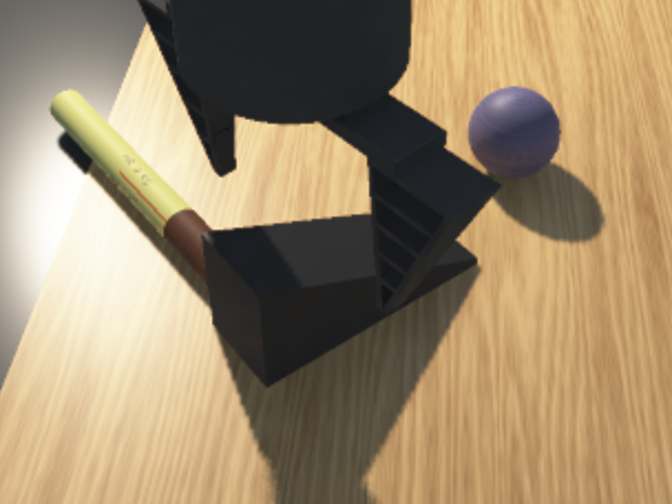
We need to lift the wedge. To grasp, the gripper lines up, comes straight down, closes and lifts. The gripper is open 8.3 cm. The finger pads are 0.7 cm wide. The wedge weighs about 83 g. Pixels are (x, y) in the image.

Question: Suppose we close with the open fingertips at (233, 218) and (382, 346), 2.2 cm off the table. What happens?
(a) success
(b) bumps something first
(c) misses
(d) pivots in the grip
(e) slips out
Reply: a
